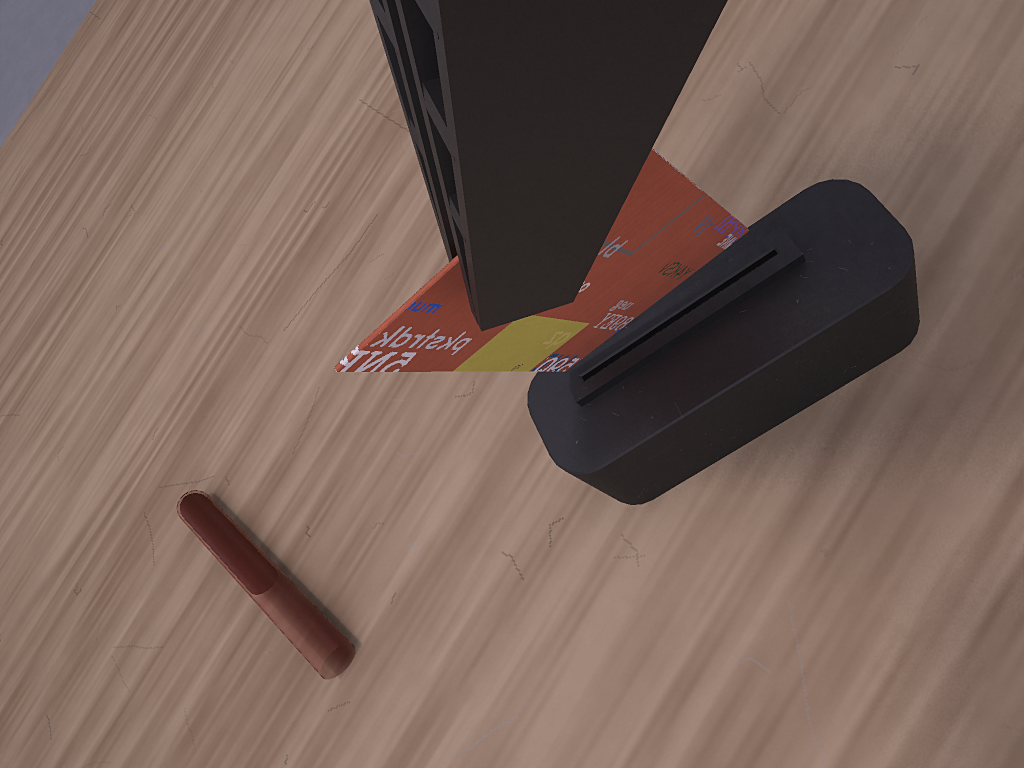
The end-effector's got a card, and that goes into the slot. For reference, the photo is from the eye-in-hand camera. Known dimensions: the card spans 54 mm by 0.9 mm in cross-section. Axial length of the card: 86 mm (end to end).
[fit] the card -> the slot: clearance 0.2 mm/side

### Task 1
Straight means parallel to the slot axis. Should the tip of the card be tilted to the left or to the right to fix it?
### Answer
The tip should be tilted to the left.

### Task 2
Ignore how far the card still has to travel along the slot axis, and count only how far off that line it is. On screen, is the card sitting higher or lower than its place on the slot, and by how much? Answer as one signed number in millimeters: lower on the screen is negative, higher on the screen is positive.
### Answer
+0.9 mm

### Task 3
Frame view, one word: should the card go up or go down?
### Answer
down

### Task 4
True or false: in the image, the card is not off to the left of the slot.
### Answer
False

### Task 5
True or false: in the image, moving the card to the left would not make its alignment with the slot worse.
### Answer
False

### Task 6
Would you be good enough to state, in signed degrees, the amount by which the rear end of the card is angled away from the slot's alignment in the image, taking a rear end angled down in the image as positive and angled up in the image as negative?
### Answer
+20°
